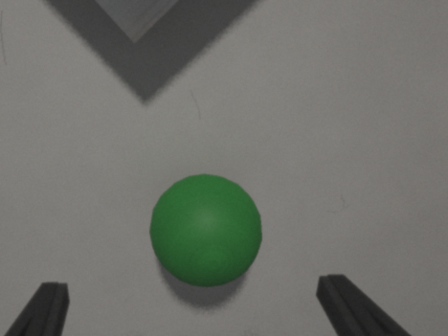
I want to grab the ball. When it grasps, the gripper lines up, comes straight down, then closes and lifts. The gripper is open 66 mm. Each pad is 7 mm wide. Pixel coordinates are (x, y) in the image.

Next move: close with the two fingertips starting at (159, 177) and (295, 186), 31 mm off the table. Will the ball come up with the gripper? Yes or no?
No
